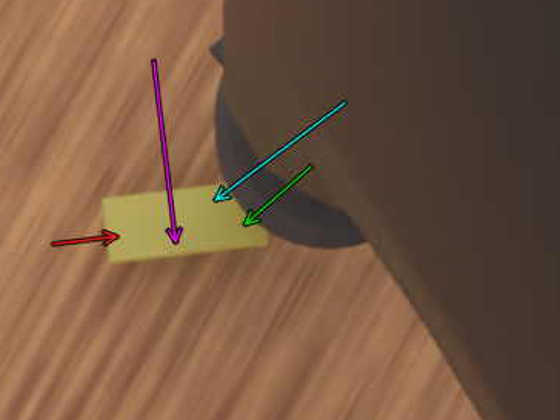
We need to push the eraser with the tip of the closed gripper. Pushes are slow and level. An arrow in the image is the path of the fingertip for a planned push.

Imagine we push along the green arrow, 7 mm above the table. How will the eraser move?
It slides, and turns clockwise by about 10° (seen from above).
